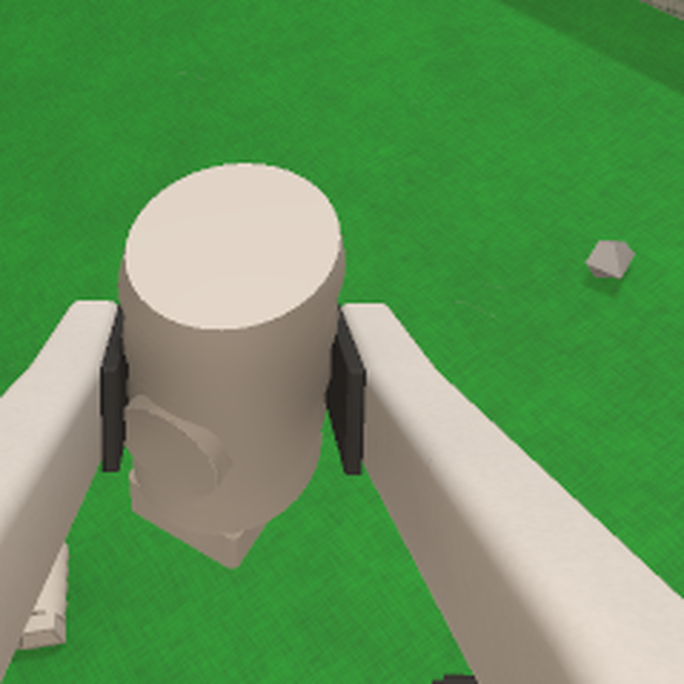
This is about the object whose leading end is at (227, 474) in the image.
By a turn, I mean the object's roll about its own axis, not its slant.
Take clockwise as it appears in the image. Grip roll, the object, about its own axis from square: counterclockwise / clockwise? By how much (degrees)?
32° clockwise
